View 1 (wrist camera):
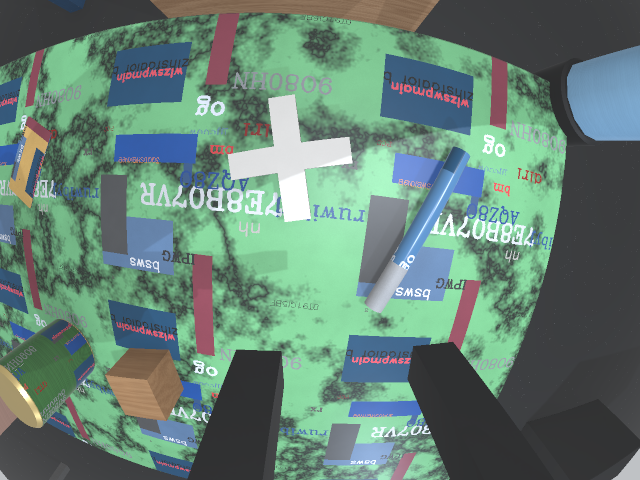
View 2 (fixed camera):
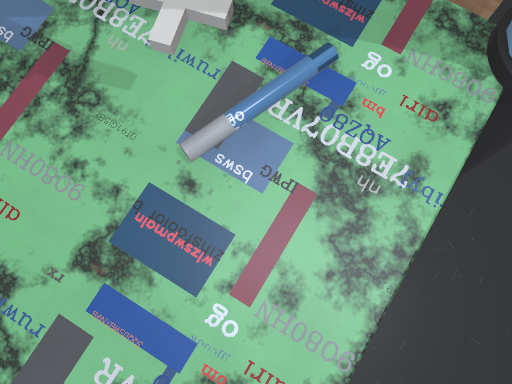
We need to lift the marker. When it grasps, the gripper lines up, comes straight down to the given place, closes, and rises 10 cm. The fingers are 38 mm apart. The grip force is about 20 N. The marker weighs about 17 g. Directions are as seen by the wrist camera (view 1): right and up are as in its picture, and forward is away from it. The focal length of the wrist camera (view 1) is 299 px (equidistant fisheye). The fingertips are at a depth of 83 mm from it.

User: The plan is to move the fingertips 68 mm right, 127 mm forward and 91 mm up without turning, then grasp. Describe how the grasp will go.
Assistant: A finger hits the marker on the way in.
